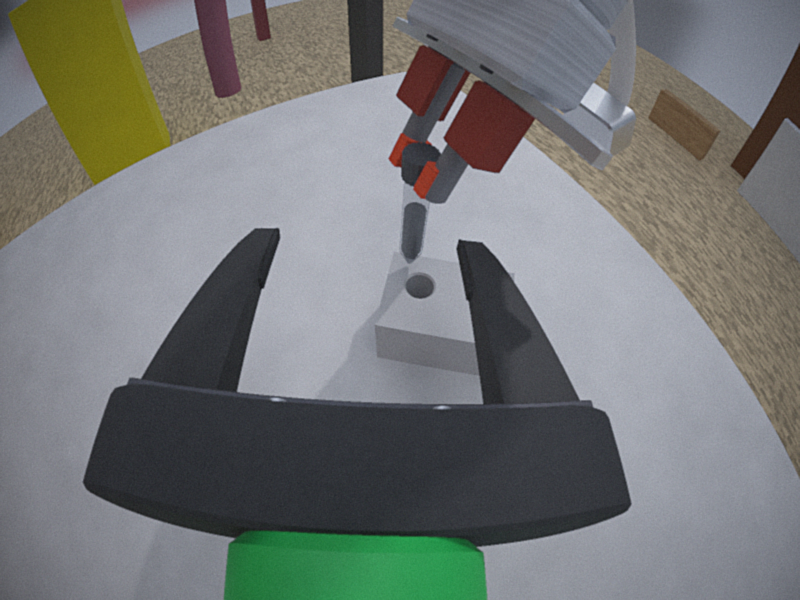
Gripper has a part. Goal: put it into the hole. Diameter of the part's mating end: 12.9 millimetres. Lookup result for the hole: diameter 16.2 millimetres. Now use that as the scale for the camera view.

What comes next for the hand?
Swing the part's back end 2.4° further from the camera, pivoting on its bottom. Shift the part 7 mm to the right and 13 mm nearer to the camera. Then slide it straight in.
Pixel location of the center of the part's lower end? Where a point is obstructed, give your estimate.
(409, 261)
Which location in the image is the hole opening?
(419, 285)
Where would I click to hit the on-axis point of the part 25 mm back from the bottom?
(412, 233)
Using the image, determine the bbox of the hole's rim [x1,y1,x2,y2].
[405, 273, 434, 297]
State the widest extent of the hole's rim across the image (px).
29
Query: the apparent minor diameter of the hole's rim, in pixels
24
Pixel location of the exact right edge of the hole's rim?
(434, 286)
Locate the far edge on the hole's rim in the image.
(420, 273)
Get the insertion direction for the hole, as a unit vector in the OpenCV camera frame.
[-0.02, 0.52, 0.85]
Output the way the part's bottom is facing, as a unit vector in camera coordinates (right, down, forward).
[-0.04, 0.49, 0.87]
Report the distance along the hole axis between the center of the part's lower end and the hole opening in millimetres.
3 mm
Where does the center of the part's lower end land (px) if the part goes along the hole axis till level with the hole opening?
(409, 265)
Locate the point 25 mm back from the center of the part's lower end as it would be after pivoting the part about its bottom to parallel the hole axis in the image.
(411, 232)
